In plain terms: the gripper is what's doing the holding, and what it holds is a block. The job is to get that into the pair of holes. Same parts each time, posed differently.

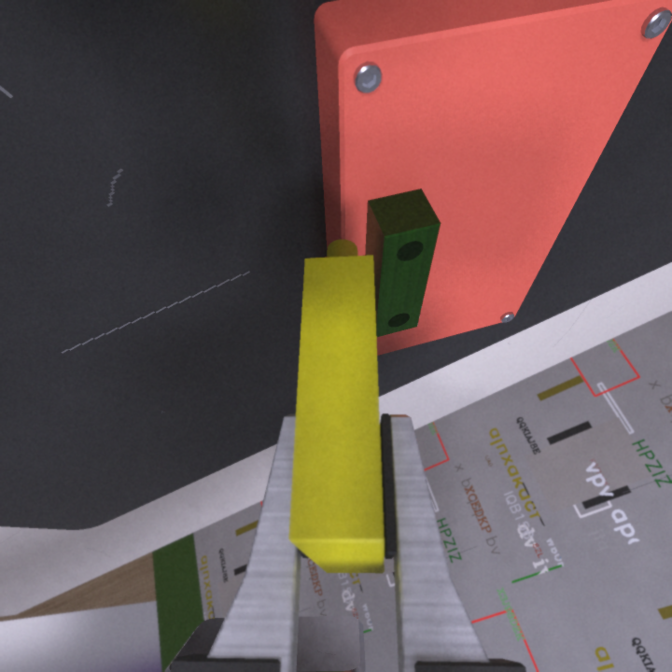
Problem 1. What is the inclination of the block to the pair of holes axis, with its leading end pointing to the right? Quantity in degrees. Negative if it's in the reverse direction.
16

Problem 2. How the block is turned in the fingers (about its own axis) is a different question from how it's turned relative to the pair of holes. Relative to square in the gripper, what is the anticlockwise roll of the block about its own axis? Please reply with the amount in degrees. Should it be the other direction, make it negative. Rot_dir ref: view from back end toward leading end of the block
4

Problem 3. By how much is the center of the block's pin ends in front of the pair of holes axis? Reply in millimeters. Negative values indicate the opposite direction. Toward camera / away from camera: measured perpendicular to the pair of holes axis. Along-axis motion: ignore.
18

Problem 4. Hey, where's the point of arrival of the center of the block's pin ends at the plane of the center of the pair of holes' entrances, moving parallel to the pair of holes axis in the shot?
x=341, y=274

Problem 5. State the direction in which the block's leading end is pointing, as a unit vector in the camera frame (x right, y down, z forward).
[0.01, -0.86, 0.51]

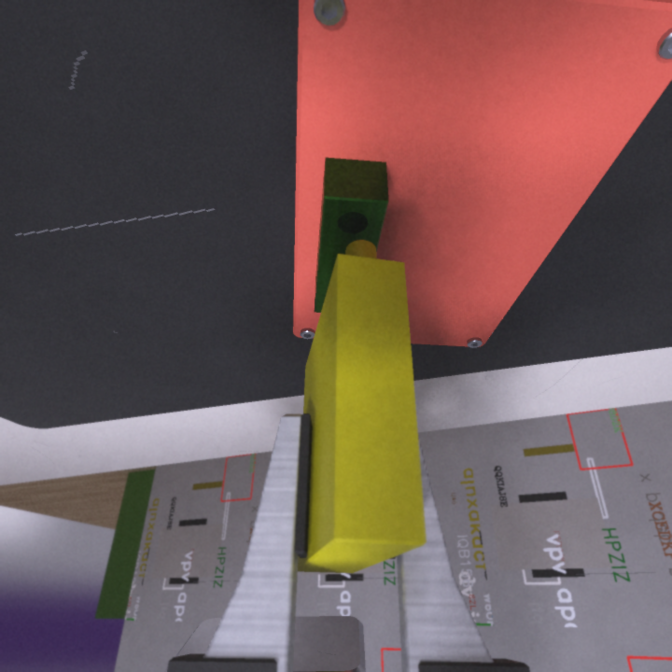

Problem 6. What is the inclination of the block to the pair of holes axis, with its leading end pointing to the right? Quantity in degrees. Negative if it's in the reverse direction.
0

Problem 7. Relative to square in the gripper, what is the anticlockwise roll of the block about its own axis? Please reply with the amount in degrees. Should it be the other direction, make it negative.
-12

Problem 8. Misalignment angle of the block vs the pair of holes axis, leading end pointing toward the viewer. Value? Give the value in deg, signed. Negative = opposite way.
0

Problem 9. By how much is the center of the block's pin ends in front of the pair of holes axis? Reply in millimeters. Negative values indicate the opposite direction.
3

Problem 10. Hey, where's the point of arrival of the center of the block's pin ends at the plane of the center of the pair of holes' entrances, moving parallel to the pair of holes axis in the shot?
x=346, y=259

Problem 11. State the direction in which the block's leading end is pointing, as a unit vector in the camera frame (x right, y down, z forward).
[0.01, -0.86, 0.51]

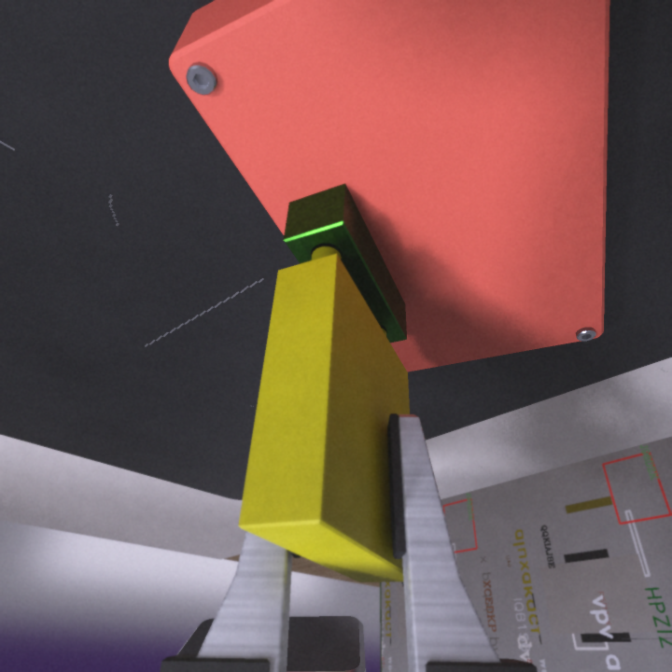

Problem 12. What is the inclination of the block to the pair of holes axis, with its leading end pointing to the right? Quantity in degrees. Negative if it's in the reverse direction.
0

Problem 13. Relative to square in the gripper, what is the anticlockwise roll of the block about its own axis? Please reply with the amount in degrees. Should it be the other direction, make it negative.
23

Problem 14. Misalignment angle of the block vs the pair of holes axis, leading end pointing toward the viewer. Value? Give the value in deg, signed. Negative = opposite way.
0

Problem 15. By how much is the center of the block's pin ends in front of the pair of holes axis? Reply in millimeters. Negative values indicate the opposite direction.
0

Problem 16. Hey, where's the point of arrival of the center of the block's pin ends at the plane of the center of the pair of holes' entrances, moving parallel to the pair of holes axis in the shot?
x=352, y=296

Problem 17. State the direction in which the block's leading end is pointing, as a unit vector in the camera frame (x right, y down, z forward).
[0.05, -0.82, 0.58]

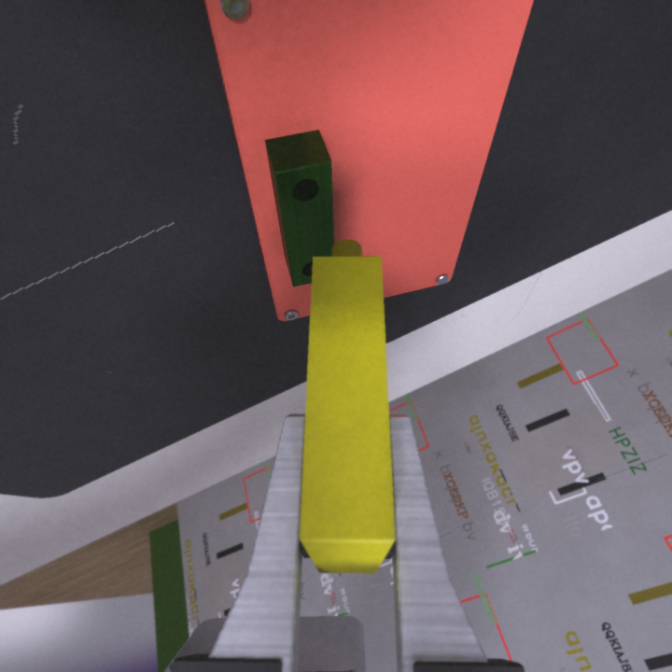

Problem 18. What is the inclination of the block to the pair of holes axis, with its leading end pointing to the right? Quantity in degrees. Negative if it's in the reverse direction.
16

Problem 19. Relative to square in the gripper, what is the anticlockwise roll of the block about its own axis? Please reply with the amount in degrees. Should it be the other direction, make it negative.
0

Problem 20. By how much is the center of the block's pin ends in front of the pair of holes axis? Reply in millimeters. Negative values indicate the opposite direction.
6

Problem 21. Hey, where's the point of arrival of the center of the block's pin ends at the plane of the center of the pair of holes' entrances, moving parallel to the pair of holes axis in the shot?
x=320, y=214

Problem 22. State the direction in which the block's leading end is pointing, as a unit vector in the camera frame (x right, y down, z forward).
[0.01, -0.86, 0.51]

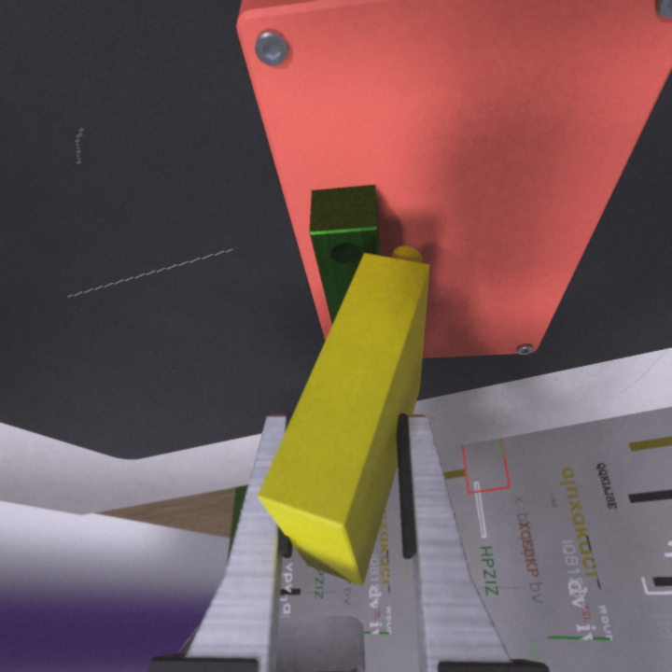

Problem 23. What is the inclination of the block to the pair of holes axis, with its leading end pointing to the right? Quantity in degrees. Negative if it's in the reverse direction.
18

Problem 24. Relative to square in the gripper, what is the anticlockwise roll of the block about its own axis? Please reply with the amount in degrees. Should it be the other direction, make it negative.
5

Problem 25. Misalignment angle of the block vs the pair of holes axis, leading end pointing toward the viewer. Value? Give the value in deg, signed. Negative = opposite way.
-5

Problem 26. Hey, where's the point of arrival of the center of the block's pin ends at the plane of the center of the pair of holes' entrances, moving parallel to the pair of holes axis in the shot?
x=406, y=293

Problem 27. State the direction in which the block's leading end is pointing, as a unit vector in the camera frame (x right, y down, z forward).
[0.34, -0.78, 0.53]

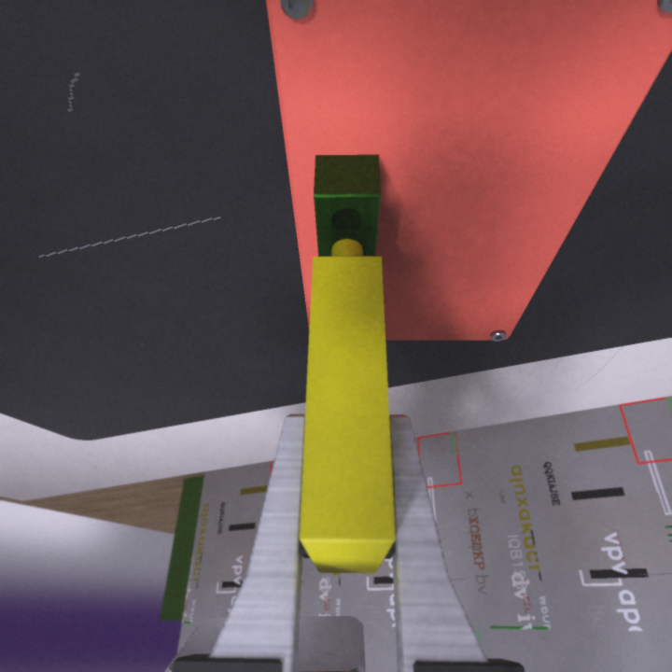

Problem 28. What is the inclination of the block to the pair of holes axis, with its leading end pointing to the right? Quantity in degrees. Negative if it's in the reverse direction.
0

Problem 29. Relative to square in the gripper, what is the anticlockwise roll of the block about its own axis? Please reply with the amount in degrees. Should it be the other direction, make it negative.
0

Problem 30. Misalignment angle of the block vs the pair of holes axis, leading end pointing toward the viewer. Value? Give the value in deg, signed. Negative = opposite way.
0

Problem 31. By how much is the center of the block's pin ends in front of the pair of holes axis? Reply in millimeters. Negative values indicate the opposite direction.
0

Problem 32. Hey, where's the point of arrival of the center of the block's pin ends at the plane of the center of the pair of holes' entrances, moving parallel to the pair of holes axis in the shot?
x=347, y=264

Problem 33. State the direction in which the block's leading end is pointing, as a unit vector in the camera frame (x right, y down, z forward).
[0.01, -0.86, 0.51]

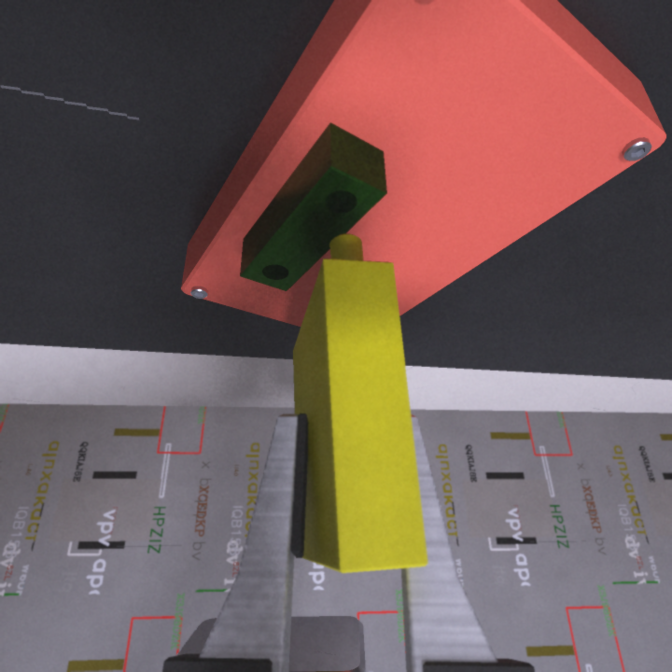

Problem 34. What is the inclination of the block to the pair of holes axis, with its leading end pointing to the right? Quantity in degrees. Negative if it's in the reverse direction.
-3

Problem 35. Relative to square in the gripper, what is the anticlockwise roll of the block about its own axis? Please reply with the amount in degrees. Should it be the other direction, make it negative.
-13

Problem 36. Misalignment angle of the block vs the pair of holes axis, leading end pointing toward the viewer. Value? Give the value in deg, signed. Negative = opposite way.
5

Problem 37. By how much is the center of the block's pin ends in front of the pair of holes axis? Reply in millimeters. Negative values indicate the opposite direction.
-1

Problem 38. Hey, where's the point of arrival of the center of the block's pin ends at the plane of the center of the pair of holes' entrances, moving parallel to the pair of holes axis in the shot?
x=331, y=243

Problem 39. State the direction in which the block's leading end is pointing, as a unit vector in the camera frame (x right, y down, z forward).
[-0.06, -0.93, 0.37]

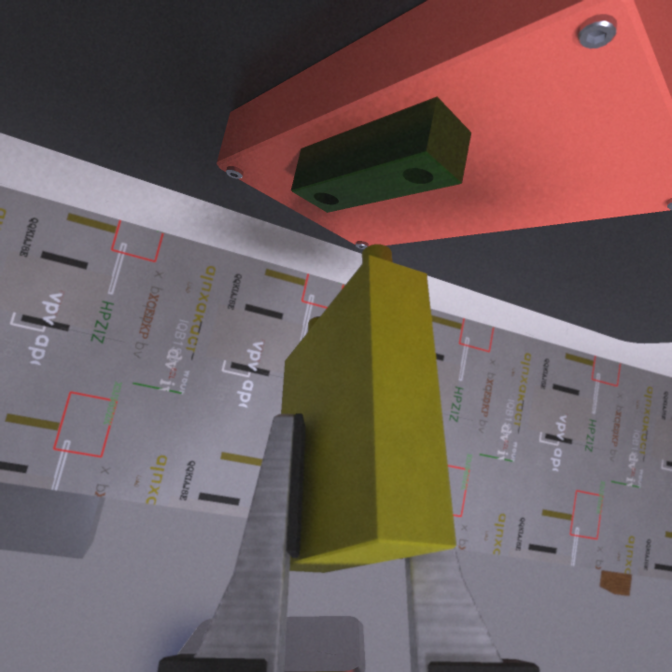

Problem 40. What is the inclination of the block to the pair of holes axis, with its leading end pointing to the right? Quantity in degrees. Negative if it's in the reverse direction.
-10

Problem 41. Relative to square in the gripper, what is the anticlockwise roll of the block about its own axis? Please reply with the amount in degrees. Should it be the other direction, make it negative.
-26

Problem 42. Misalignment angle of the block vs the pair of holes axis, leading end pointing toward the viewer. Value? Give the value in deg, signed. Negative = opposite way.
-24

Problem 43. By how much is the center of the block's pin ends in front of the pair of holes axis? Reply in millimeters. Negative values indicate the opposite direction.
0

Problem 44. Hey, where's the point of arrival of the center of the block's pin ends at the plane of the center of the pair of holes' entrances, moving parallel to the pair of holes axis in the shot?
x=367, y=188

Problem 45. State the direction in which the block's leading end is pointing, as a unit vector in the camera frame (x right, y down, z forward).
[0.01, -0.86, 0.51]
